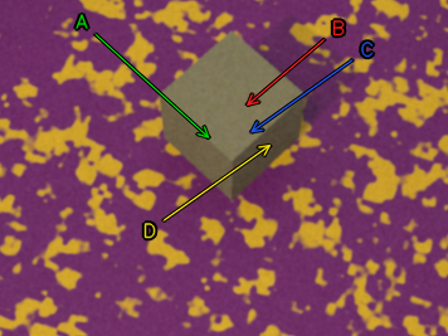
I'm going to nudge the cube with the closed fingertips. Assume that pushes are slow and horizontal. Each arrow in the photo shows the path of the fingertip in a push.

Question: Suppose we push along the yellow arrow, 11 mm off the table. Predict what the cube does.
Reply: It slides, and turns counterclockwise by about 35° (seen from above).
